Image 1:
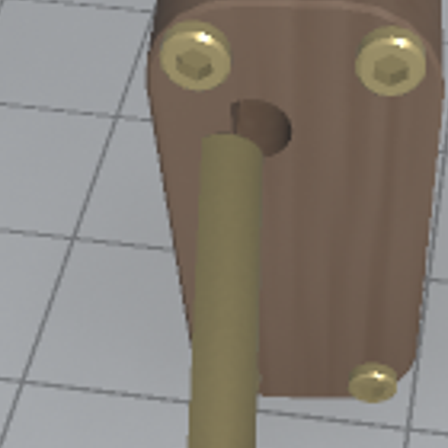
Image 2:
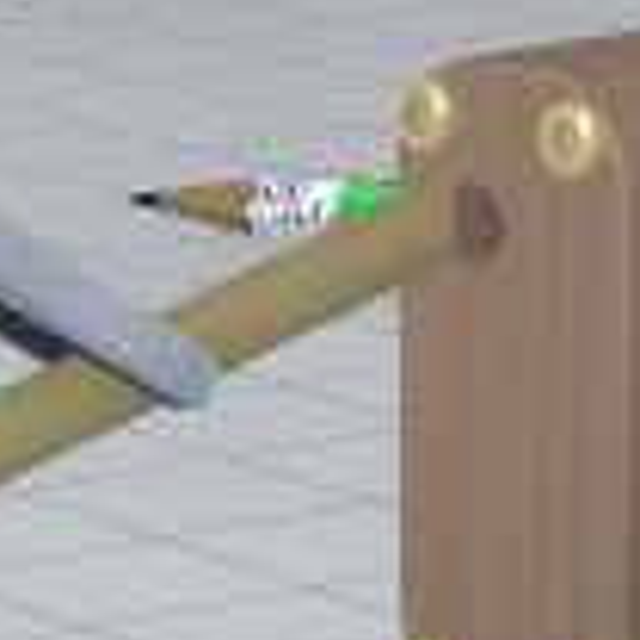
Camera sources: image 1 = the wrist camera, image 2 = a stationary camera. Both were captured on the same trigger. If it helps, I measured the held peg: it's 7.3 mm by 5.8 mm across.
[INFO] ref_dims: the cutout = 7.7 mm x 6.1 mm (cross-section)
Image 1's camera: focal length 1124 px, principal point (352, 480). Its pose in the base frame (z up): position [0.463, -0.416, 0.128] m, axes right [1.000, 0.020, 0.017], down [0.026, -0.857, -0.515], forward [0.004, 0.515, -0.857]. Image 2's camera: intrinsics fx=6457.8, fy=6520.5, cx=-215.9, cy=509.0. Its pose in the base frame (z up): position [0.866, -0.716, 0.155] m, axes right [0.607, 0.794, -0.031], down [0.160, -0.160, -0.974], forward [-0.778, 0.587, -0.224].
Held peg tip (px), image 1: (226, 152)
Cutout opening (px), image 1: (254, 129)
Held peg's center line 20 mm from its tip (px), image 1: (219, 333)
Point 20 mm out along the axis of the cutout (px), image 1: (240, 280)
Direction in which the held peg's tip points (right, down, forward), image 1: [0.00, -0.95, 0.32]
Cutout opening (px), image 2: (473, 225)
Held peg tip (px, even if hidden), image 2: (425, 227)
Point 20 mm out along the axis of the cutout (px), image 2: (305, 256)
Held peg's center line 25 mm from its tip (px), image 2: (224, 326)
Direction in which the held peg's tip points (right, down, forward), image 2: [0.75, -0.36, 0.55]
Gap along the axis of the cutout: 3.4 mm
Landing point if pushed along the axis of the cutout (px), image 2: (453, 222)
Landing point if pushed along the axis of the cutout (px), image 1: (229, 129)

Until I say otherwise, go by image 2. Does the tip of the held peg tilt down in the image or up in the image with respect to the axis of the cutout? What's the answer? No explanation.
Up

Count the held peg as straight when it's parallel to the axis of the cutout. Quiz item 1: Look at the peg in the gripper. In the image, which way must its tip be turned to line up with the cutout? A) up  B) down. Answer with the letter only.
B

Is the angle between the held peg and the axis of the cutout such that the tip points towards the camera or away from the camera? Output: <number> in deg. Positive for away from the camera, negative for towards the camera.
-2

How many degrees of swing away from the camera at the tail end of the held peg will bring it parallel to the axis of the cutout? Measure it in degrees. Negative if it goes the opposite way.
-2

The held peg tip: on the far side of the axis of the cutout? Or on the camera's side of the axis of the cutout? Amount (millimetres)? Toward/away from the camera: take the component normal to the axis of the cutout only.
2.5 mm to the far side

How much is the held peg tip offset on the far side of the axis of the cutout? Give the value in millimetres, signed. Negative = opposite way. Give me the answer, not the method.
2.5
